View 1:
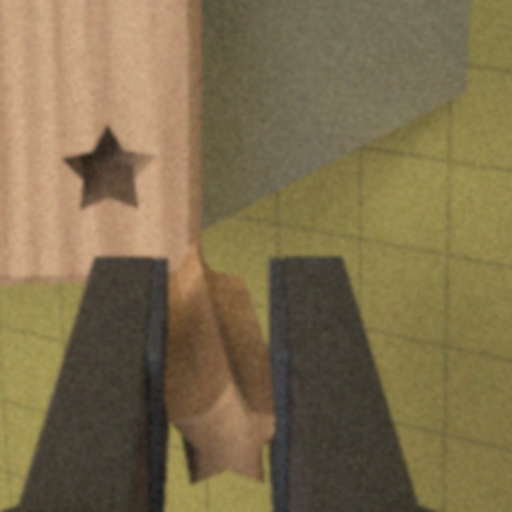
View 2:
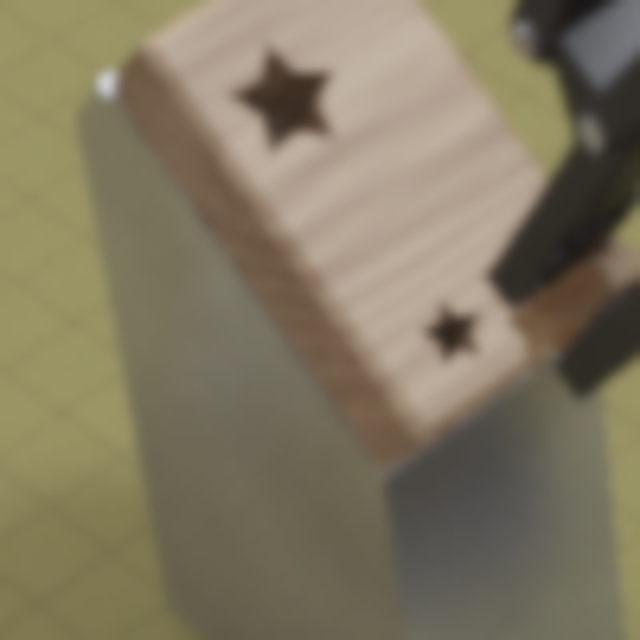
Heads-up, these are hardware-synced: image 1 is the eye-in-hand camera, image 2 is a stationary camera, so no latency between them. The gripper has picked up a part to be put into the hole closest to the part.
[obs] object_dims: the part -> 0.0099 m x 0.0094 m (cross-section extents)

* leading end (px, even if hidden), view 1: [192, 290]
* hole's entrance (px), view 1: [108, 171]
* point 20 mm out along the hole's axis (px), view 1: [114, 233]
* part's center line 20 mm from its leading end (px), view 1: [214, 377]
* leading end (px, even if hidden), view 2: [536, 327]
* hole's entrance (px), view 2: [453, 333]
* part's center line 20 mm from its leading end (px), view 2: [589, 288]
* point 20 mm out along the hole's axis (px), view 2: [500, 293]
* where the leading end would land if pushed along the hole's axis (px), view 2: [467, 383]
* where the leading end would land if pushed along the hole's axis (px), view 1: [173, 194]

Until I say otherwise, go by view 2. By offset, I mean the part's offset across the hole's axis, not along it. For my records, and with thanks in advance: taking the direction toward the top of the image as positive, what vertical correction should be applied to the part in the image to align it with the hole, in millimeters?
+7 mm

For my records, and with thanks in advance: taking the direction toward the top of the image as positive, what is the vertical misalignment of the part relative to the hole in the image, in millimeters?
-7 mm

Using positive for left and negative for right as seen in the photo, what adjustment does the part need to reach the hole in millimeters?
+2 mm

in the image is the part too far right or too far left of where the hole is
too far right

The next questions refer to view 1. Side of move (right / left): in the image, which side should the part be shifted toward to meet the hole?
Left

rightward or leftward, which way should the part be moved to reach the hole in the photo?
leftward
